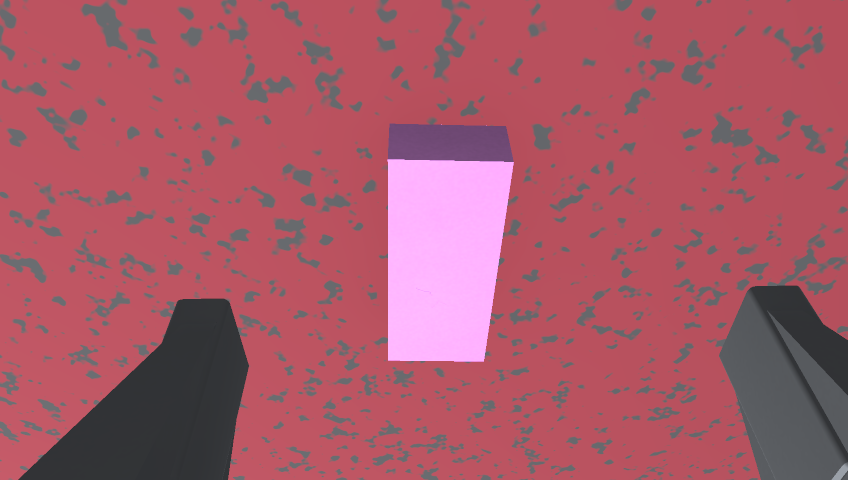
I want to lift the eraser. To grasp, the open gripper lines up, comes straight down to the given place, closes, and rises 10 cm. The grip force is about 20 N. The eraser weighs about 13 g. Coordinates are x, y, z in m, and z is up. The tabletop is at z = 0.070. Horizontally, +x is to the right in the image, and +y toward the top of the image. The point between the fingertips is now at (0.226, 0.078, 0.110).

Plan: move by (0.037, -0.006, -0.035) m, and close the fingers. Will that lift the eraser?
No

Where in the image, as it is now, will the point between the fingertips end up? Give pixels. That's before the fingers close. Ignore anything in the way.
(645, 217)

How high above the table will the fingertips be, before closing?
0.005 m
